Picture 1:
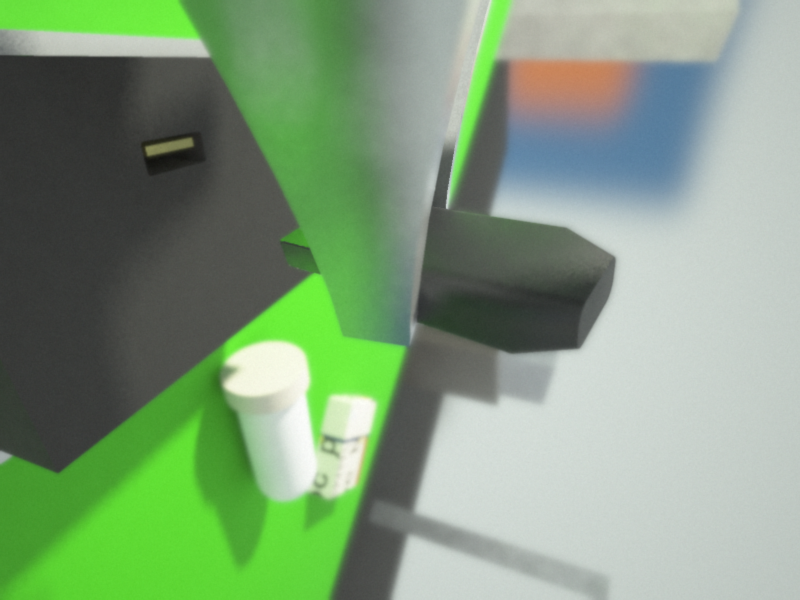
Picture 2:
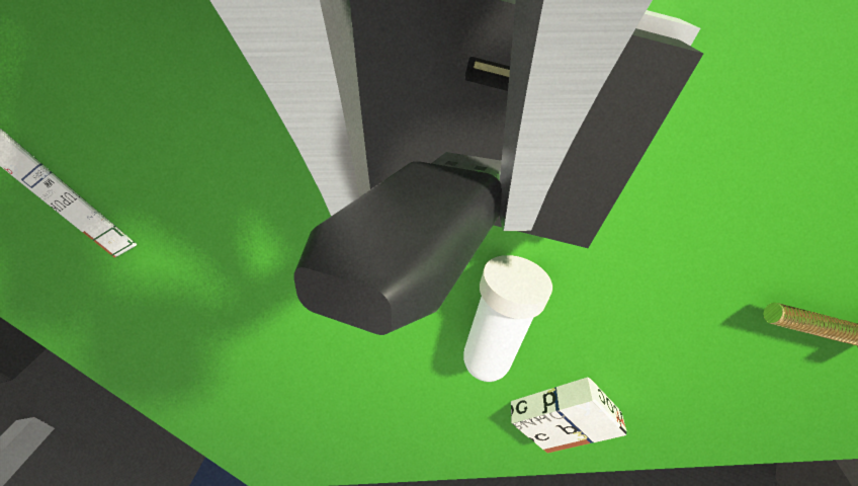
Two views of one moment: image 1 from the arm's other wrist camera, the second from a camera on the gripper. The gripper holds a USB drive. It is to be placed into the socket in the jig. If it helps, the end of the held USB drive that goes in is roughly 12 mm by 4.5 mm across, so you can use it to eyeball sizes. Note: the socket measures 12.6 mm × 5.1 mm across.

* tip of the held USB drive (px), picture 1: (311, 234)
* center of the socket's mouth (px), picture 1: (176, 152)
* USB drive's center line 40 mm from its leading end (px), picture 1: (570, 295)
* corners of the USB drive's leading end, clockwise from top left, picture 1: (277, 240), (333, 204), (340, 229), (287, 266)
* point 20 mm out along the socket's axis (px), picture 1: (283, 162)
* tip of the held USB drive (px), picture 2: (475, 167)
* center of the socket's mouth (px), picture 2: (494, 75)
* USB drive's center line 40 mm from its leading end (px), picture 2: (356, 286)
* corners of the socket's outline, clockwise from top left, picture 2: (469, 55), (526, 70), (518, 93), (463, 79)
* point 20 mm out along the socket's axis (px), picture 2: (494, 106)
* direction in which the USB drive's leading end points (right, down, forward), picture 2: [0.40, -0.46, 0.79]
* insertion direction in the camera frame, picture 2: [0.13, -0.61, 0.78]
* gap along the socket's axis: 24.1 mm
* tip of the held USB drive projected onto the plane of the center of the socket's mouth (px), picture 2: (479, 120)
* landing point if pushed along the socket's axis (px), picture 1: (187, 216)

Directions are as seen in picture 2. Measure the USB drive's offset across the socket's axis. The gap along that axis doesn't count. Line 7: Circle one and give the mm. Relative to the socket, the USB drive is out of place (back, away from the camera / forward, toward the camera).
Back, away from the camera, 10.0 mm

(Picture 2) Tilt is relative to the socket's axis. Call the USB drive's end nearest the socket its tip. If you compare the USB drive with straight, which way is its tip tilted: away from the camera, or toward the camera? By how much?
Away from the camera, 8 degrees

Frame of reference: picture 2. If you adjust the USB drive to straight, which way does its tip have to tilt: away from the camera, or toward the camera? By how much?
Toward the camera, 8 degrees

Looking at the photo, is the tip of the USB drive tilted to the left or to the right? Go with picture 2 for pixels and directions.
To the right.

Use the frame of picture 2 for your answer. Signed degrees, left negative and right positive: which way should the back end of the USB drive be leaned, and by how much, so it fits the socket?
+16°

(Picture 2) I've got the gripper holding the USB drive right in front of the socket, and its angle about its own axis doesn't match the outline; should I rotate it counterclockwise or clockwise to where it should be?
Rotate it 12° clockwise.

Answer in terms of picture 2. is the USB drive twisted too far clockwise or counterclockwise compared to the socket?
counterclockwise

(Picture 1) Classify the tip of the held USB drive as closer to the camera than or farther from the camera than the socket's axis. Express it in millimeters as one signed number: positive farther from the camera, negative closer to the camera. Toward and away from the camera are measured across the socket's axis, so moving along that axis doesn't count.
2.8
